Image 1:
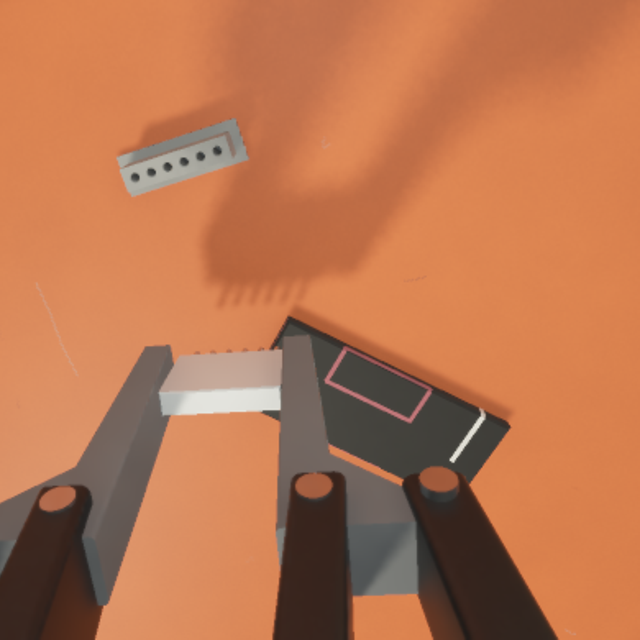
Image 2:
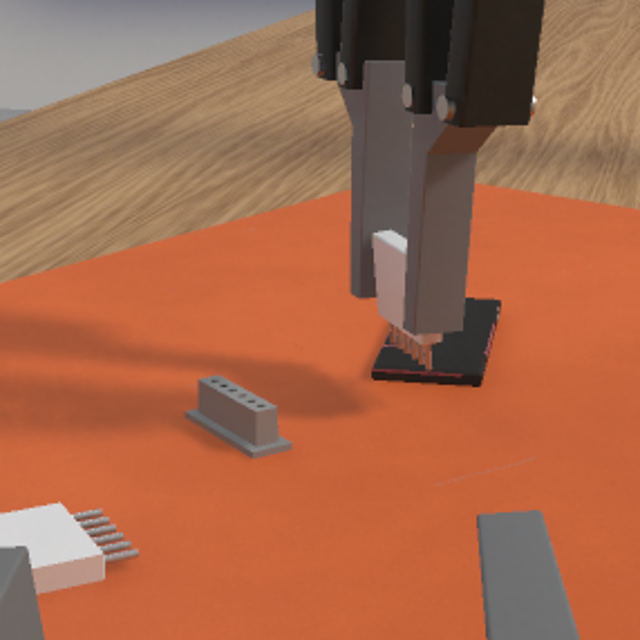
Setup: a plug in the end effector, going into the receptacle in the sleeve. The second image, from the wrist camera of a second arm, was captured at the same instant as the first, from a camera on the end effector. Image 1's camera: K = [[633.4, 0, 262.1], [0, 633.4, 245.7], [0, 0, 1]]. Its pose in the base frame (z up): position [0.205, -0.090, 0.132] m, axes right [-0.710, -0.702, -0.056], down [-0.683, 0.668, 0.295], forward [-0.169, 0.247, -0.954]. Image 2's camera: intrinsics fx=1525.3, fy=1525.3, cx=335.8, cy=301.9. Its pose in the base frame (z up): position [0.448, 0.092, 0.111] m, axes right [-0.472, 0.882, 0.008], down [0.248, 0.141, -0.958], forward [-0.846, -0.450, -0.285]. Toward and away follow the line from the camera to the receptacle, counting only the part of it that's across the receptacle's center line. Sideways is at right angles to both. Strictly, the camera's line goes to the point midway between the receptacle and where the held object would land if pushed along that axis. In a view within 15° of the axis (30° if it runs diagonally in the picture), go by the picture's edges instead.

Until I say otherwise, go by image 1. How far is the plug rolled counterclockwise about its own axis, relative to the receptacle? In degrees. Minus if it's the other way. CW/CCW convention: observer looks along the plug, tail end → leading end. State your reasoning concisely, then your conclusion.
Across its leading end, its midline runs from (195, 354) to (279, 349)
Matched to the receptacle, that would run from (197, 362) to (277, 340)
So it's rolled about 12° clockwise
Answer: -12
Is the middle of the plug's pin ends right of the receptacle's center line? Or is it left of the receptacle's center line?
Right
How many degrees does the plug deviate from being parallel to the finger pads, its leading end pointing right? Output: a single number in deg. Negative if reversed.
1
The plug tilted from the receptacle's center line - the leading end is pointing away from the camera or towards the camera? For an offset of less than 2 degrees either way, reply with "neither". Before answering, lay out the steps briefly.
Leading end at (237, 351)
20 mm back along its center line: (223, 390)
If it were straight, that would be at (226, 400)
The difference has a component of 7.8 px towards the camera
At about 4.8 px/mm, that's 7.8 / 4.8 = 1.6 mm
Its tail end leans asin(1.6 / 20) = 5° that way, so its leading end points away from the camera
Answer: Away
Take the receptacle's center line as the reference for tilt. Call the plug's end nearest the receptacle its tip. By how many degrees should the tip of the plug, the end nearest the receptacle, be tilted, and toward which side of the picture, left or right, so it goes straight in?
4° to the left
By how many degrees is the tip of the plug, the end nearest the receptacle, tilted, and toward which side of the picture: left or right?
4° to the right
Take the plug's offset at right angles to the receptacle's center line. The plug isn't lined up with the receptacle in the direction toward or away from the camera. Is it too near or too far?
Too far
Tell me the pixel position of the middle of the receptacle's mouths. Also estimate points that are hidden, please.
(175, 164)
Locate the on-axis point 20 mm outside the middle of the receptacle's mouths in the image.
(153, 184)
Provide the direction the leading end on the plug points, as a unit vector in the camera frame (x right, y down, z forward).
[0.08, -0.20, 0.98]
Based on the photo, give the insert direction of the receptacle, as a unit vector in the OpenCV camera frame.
[0.06, -0.29, 0.95]
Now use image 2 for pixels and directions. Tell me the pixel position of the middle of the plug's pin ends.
(411, 355)
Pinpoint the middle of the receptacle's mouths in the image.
(236, 392)
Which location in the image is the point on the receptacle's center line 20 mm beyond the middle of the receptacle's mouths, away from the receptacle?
(235, 295)
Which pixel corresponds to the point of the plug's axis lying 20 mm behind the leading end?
(404, 265)
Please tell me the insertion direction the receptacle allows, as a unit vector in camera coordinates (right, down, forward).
[-0.01, 0.96, 0.29]
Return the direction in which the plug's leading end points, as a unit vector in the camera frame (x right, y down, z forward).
[0.08, 0.94, 0.34]
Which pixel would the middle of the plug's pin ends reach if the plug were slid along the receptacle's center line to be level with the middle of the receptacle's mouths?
(411, 357)
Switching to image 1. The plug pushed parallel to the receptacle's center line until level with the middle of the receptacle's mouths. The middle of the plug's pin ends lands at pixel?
(237, 350)
